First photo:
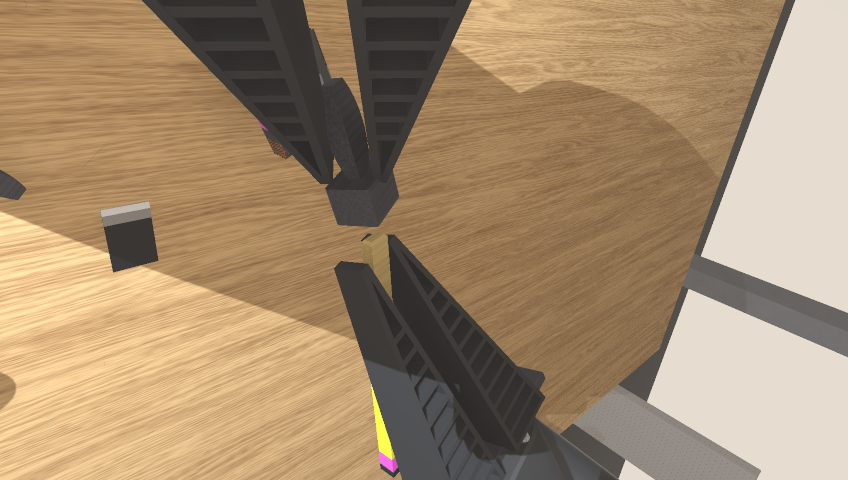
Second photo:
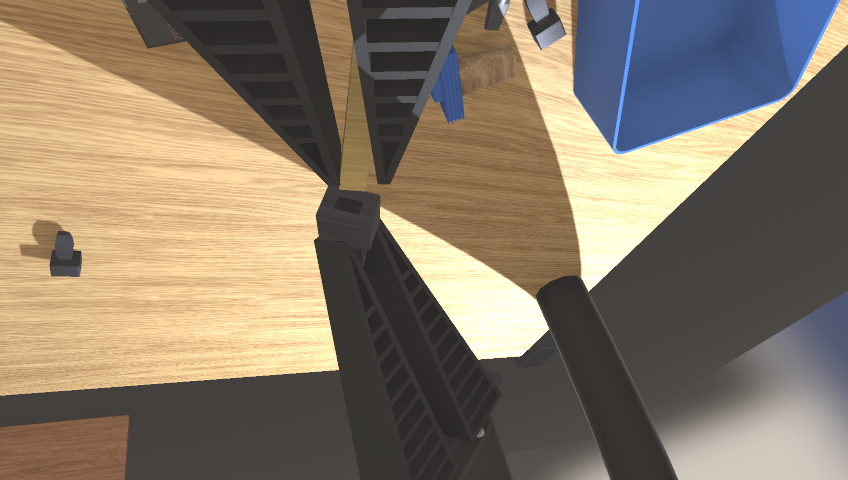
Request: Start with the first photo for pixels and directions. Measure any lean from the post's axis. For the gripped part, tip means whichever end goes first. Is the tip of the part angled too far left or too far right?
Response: Too far right
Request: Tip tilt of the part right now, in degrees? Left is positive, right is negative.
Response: -9°
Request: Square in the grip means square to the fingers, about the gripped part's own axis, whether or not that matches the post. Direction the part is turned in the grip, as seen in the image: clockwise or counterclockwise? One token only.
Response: clockwise
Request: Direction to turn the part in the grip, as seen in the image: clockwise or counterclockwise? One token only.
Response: counterclockwise
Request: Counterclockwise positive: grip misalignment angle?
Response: -22°
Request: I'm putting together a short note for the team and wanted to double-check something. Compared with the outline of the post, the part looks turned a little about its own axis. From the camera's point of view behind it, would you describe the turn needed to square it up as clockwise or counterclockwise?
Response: Clockwise
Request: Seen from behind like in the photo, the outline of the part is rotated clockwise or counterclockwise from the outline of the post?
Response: counterclockwise
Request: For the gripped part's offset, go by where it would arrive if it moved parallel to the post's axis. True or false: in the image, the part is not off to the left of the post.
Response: False
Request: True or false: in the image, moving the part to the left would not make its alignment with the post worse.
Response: False
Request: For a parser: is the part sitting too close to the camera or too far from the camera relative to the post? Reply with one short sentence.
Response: It is too far from the camera.
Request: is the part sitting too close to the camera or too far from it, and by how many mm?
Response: too far from the camera, 1.1 mm
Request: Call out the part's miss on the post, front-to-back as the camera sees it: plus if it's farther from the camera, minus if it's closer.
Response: +1.1 mm
